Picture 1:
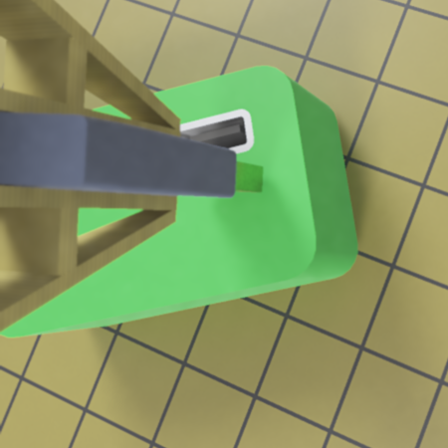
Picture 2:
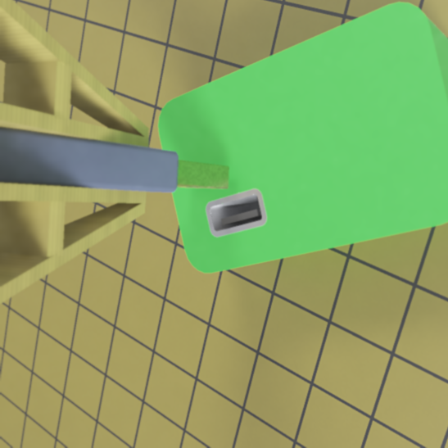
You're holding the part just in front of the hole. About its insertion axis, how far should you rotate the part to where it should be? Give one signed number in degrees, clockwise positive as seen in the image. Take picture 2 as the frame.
-14.3°

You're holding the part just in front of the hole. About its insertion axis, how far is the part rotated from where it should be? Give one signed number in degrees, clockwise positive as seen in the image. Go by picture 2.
+14.3°

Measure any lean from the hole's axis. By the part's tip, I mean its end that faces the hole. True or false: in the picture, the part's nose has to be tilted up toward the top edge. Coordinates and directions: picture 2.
True

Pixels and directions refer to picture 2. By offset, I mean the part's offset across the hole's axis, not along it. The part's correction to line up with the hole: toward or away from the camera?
Toward

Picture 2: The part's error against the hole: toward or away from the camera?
Away

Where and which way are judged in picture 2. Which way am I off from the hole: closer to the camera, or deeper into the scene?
Deeper into the scene.

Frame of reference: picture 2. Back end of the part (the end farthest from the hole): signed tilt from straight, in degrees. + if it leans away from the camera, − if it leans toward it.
5.5°

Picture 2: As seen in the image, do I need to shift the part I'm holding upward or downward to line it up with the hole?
downward

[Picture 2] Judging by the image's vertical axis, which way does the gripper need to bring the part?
Down

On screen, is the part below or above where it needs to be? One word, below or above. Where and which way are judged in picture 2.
above
